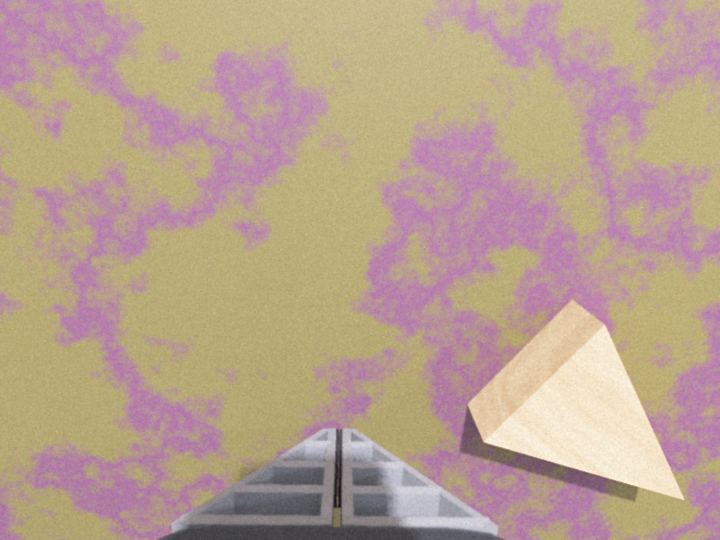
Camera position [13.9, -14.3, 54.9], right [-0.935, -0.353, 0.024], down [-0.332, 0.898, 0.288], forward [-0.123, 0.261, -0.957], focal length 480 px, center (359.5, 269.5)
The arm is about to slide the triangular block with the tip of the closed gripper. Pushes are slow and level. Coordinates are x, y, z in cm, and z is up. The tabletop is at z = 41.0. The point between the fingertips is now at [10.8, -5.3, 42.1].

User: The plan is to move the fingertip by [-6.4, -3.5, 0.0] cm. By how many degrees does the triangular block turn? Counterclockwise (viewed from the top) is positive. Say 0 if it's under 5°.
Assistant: 0

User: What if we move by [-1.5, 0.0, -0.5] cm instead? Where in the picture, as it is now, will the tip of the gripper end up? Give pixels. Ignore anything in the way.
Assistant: [383, 446]
